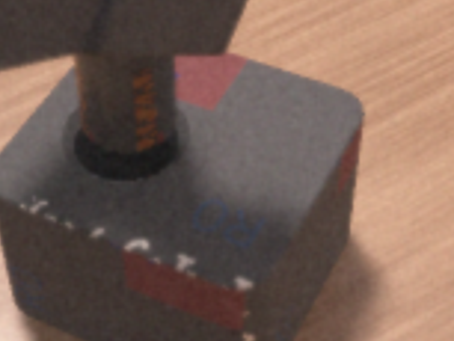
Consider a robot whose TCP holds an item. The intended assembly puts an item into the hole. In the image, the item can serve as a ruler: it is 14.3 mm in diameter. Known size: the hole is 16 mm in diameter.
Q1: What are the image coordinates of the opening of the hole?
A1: (125, 134)
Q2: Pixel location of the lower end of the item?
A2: (129, 119)
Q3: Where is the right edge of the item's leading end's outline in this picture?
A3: (177, 114)
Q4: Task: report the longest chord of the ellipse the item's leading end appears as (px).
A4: 96 px
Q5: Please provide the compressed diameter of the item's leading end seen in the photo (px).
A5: 68 px
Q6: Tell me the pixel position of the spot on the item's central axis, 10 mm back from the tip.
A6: (125, 69)
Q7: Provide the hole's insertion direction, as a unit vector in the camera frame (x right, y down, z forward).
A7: [0.05, 0.66, 0.75]
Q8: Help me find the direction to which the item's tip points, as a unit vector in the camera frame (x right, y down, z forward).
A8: [0.05, 0.66, 0.75]
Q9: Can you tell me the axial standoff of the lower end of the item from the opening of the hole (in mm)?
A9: 3 mm
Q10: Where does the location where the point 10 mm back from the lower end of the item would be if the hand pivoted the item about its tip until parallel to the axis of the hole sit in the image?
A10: (125, 69)
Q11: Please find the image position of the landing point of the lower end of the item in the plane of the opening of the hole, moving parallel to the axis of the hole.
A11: (130, 134)
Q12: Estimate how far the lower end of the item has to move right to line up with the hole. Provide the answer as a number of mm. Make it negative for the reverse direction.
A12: -1
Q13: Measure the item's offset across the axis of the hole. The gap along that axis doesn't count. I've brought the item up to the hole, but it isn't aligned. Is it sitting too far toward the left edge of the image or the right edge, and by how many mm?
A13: The right edge, 1 mm
